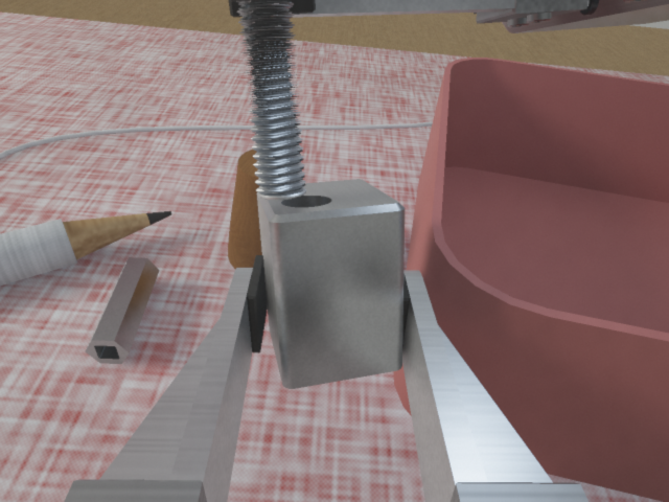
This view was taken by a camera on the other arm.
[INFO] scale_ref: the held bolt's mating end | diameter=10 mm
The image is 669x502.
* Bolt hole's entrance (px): [306, 201]
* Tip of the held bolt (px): [282, 194]
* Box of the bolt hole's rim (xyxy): [281, 195, 331, 207]
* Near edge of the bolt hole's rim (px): [307, 207]
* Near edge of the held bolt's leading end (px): [281, 200]
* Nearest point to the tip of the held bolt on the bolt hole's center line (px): [306, 192]
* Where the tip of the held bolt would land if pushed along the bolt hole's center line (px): [282, 203]
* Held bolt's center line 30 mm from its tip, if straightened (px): [269, 27]

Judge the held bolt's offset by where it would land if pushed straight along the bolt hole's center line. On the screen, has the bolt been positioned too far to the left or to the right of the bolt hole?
It has been positioned too far to the left.

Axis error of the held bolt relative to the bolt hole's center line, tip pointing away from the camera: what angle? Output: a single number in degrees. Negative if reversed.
1

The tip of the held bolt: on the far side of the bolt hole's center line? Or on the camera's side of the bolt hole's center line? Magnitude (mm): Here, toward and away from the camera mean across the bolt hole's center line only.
Camera's side, 1 mm

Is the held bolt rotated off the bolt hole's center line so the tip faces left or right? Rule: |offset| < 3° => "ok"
ok

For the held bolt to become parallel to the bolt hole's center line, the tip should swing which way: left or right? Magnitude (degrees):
Left, 1°
